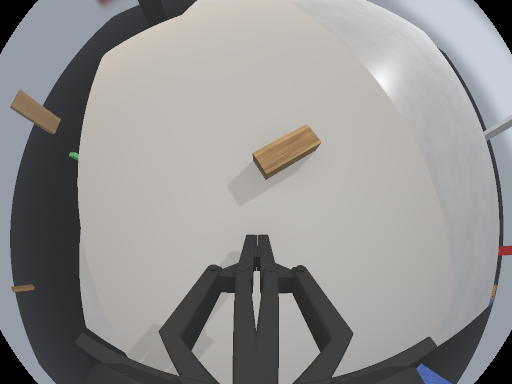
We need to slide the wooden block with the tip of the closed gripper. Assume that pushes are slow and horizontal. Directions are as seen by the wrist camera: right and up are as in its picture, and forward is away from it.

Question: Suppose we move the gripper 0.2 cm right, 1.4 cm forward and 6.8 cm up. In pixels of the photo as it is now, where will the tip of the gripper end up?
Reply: [259, 154]

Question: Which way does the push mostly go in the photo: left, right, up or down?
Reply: up

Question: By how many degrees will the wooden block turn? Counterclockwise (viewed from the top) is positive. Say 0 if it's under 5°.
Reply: -31

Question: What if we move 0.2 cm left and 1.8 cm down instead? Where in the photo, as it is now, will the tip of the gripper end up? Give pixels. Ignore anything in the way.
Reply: [254, 262]
